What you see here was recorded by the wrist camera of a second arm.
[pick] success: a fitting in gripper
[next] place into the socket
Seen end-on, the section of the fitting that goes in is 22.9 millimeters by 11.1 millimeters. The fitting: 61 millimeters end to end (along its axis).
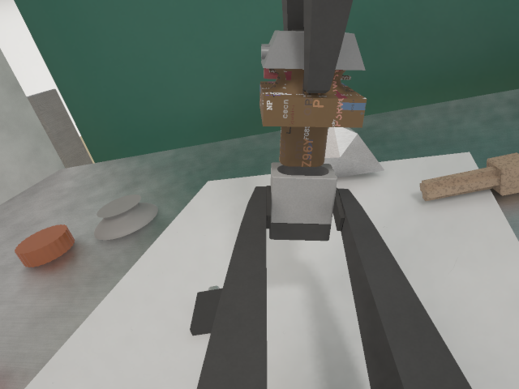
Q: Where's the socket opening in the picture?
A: [303, 169]
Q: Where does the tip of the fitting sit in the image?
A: [301, 162]
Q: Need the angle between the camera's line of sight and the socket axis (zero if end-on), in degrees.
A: 68
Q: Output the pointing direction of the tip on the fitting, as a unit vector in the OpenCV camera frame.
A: [-0.02, 0.89, 0.45]
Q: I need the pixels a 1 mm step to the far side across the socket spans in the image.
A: 0.8
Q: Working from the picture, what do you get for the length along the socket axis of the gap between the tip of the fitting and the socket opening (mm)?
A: 2.4
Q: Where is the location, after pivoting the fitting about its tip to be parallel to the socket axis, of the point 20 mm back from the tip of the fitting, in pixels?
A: [304, 124]
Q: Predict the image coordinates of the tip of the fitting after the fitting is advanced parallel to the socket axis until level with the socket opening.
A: [301, 167]
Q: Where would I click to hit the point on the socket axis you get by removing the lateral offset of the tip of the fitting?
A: [303, 165]
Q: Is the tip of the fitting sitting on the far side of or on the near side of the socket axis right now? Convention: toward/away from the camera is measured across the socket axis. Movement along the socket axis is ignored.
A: far side
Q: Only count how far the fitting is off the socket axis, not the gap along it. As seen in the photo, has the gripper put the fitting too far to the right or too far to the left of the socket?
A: It has put it too far to the left.
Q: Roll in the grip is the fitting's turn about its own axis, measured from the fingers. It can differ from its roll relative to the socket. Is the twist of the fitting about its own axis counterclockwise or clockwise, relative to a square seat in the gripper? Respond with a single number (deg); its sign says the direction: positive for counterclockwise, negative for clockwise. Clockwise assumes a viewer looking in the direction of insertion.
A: -6
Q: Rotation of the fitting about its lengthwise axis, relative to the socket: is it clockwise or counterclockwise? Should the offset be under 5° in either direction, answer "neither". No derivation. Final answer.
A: neither
